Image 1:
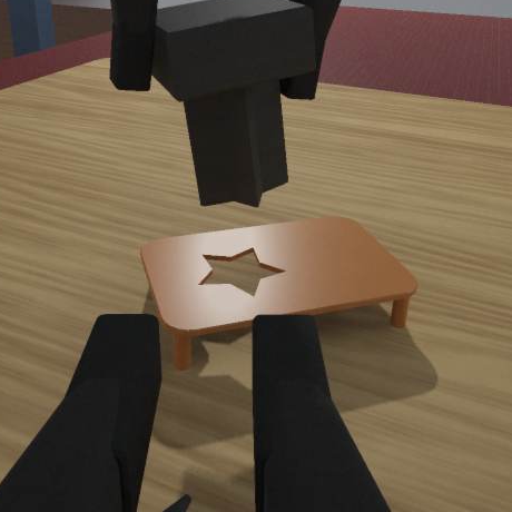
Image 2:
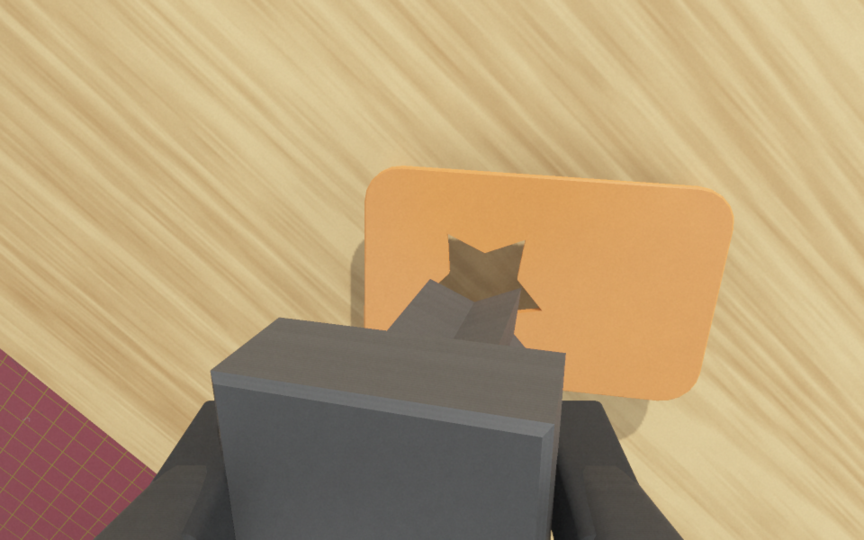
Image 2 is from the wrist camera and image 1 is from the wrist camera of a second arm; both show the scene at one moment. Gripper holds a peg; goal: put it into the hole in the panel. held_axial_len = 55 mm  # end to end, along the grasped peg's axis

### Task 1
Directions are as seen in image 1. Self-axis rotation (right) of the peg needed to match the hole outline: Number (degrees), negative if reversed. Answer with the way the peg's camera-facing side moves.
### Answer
-3
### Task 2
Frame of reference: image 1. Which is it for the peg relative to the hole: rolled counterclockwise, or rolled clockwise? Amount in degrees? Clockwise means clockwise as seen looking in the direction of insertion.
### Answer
counterclockwise, 3°
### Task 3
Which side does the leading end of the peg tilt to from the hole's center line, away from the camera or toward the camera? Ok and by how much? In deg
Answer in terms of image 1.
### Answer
away, 2°
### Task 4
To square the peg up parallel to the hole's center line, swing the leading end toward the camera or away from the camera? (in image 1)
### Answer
toward
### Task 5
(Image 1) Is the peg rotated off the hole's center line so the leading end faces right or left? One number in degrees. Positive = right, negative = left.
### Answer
8
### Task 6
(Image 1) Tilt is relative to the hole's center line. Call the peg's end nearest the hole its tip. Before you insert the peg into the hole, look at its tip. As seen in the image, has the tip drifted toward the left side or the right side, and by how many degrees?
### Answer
The right side, 8 degrees
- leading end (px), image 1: (240, 190)
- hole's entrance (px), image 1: (238, 269)
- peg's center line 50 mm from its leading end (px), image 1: (218, 26)
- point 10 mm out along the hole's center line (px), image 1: (239, 243)
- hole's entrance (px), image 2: (482, 286)
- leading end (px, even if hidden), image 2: (474, 339)
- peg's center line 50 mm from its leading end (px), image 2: (385, 518)
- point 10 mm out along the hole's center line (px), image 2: (479, 303)
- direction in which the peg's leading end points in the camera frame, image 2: [0.27, -0.32, 0.91]
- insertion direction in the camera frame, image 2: [0.13, -0.34, 0.93]
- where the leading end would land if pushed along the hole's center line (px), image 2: (482, 285)
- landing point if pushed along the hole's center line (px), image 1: (238, 269)
